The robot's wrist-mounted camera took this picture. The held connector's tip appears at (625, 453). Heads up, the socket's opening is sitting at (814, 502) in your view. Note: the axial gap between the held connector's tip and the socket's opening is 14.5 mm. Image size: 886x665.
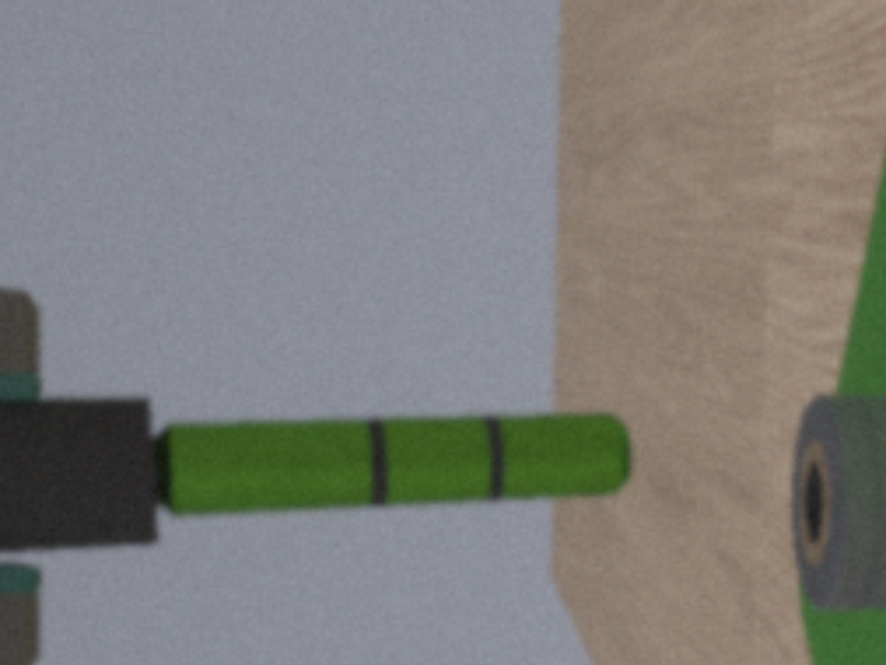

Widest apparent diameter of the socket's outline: 85 px
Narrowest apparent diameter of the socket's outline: 20 px
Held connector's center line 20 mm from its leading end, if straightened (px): (324, 451)
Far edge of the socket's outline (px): (804, 502)
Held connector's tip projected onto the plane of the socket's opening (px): (817, 454)
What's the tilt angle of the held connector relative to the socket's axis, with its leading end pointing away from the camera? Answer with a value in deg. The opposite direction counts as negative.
5
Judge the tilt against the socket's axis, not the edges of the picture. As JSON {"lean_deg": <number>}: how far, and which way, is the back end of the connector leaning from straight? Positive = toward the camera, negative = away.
{"lean_deg": 5}
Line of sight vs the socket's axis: 77°
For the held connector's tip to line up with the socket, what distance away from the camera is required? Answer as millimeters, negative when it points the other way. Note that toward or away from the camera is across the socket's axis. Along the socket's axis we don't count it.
1
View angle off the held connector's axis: 77°
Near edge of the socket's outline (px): (824, 503)
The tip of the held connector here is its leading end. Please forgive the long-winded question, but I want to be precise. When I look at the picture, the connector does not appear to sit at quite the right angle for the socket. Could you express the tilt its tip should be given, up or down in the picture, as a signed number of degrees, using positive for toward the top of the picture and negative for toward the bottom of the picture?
-3°
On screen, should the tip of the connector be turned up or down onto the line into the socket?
down
